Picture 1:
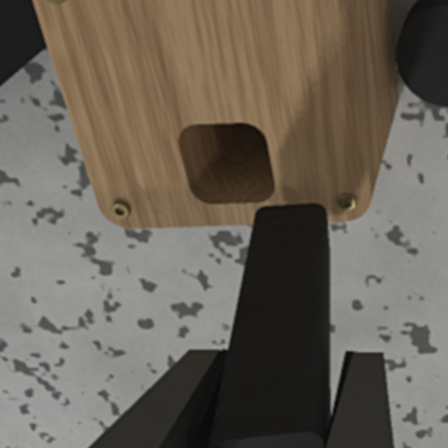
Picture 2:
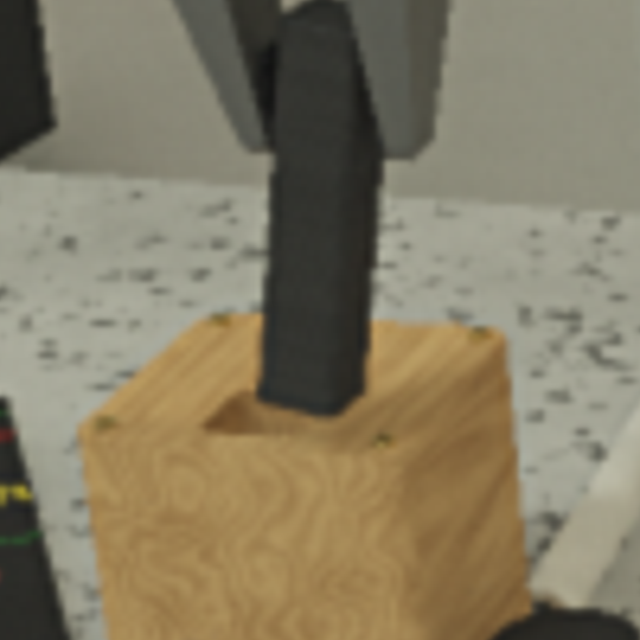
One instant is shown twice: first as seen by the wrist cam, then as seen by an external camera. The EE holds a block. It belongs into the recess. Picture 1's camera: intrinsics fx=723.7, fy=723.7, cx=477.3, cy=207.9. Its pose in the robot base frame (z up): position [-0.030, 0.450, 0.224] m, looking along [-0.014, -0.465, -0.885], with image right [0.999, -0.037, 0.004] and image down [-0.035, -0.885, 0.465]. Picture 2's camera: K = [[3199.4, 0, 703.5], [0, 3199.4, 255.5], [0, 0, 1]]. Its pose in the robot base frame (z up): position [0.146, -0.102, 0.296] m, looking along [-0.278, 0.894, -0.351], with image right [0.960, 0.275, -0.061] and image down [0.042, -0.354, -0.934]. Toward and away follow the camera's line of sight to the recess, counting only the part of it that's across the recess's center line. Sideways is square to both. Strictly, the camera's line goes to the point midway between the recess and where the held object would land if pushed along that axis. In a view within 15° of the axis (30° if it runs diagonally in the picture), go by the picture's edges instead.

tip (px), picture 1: (293, 234)
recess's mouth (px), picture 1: (227, 164)
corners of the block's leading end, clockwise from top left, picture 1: (253, 205), (326, 201), (331, 262), (261, 267)
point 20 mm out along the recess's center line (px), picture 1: (198, 204)
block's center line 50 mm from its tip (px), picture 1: (280, 379)
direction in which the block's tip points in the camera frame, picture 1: [-0.18, -0.45, 0.88]
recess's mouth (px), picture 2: (267, 412)
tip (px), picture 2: (311, 395)
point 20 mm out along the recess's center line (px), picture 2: (255, 310)
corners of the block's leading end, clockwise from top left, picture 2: (250, 401), (291, 368), (372, 389), (333, 423)
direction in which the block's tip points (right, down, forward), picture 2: [-0.11, 0.91, 0.39]
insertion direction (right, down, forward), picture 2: [0.06, 0.93, 0.35]
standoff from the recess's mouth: 10 mm
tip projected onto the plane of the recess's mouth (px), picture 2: (317, 447)
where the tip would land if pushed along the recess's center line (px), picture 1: (302, 213)
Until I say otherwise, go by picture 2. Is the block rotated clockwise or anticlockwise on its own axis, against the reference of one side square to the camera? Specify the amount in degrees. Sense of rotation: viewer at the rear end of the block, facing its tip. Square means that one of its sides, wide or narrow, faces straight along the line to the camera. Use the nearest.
Can't tell exactly from this view: somewhere between 40° clockwise and 6° clockwise. I'd look again from closer, or from another side.
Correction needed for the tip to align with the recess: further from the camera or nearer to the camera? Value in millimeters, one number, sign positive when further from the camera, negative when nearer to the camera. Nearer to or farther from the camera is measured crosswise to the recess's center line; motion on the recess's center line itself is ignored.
19
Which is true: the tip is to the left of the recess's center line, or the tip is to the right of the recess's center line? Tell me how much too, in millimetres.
right, 8 mm
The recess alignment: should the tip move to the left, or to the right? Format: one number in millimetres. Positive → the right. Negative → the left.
-8
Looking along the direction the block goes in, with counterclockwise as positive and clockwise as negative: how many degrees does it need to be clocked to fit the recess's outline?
3°
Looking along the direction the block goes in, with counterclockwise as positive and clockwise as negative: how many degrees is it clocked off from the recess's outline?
-3°
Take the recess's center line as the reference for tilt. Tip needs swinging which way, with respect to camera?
Toward the camera.
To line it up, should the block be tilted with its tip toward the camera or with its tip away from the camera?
Tilt it 4° with its tip toward the camera.
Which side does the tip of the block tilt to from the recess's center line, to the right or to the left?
left
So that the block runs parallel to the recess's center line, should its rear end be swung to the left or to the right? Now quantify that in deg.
left, 9°
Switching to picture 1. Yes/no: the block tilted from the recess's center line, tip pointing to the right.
no
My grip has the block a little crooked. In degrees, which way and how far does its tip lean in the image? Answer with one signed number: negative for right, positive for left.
8°
